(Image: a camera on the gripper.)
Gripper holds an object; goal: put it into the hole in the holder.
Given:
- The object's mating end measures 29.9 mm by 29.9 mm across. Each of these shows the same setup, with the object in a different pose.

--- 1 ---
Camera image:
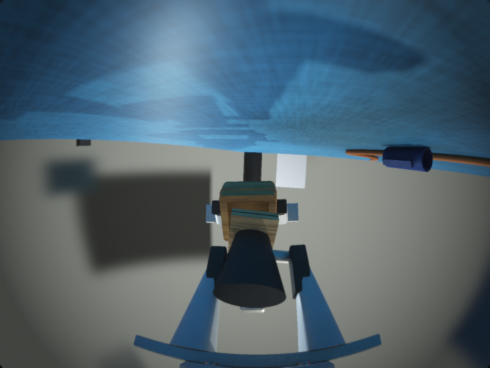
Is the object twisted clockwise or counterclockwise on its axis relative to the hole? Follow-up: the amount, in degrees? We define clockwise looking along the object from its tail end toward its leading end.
clockwise, 8.7°
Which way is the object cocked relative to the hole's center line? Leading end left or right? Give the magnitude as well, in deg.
left, 0.4°
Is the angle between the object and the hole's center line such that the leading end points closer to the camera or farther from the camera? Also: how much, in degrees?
closer, 0.2°
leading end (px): x=252, y=228

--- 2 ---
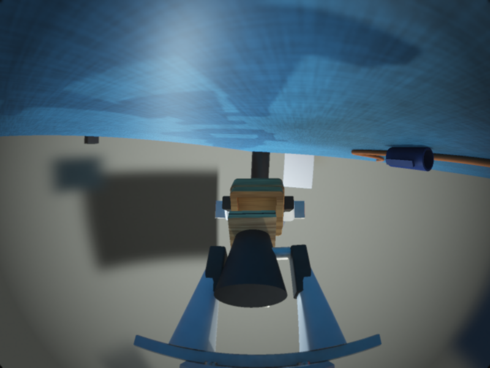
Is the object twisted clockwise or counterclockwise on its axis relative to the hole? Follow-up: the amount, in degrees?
0.0°
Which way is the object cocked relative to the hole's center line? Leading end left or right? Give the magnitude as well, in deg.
left, 2.7°
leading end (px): x=252, y=228

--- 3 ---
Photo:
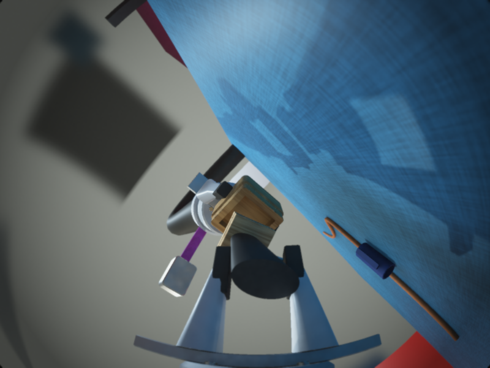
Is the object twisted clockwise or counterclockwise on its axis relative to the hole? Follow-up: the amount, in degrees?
counterclockwise, 13.6°
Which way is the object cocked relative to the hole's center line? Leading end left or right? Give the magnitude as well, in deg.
left, 11.7°
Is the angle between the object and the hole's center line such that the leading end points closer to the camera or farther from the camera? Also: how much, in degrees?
farther, 16.4°
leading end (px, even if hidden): x=243, y=238

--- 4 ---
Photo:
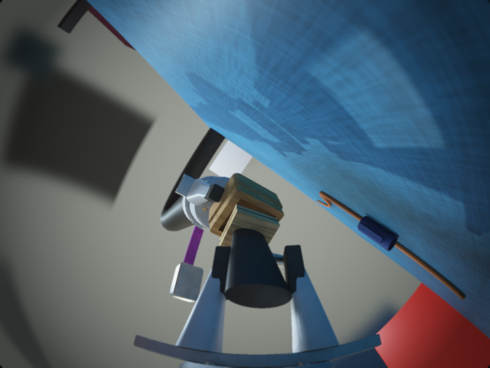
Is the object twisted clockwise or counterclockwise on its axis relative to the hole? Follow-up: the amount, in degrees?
counterclockwise, 8.8°
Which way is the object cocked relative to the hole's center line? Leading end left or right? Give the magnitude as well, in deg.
right, 0.4°
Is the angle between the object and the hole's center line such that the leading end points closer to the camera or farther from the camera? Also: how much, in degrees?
farther, 4.6°
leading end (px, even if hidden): x=247, y=227
